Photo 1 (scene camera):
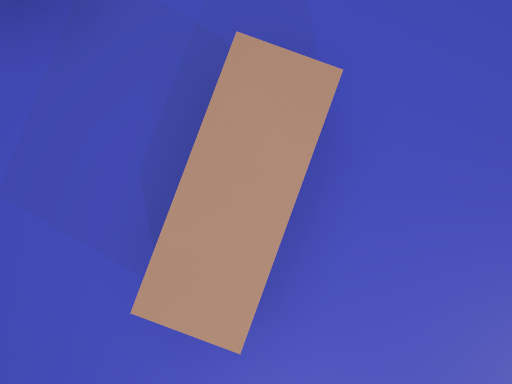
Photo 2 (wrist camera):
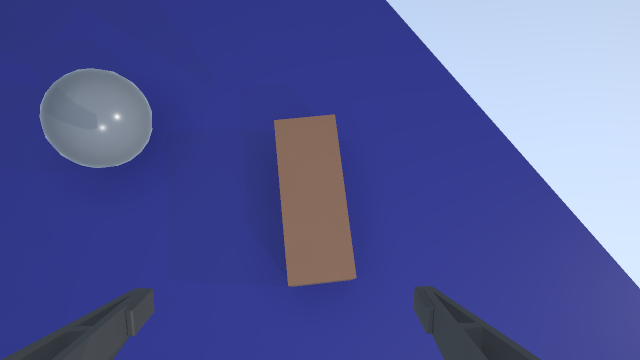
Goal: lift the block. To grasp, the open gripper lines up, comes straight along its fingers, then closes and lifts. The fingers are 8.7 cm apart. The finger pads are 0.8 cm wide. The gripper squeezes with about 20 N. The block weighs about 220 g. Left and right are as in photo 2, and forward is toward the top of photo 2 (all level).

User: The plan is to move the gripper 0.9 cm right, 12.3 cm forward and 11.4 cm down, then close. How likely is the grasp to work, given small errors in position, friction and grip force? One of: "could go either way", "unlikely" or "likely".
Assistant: unlikely

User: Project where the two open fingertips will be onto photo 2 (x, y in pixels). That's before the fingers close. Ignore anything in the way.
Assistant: [251, 112] and [375, 112]

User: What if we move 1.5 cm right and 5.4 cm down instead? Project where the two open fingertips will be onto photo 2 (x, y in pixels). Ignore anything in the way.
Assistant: [232, 297] and [418, 296]

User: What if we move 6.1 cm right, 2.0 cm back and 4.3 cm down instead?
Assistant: [332, 347] and [534, 345]

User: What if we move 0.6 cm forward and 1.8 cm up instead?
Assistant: [132, 278] and [426, 276]

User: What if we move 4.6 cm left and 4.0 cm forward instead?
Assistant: [38, 183] and [279, 182]

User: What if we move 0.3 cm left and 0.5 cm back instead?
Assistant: [144, 316] and [406, 314]

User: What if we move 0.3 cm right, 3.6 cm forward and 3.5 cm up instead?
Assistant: [130, 165] and [446, 164]

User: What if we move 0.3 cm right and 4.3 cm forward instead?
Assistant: [176, 176] and [413, 175]

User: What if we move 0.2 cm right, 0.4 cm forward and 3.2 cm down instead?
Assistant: [191, 287] and [400, 286]
